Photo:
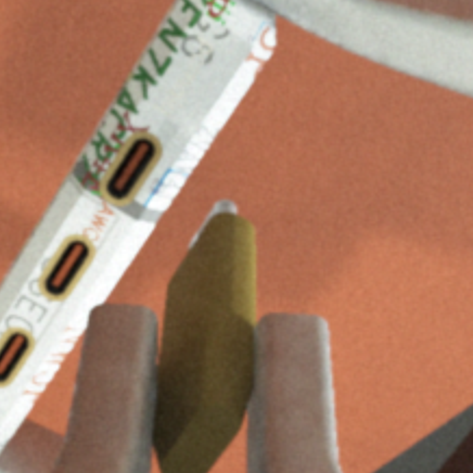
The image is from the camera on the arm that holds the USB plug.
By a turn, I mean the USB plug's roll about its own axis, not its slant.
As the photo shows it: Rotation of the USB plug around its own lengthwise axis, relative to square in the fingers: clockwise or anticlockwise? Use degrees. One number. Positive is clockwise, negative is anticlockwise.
27.0
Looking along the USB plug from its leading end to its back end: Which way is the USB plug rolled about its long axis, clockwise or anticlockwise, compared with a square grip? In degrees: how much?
anticlockwise, 27.0 deg
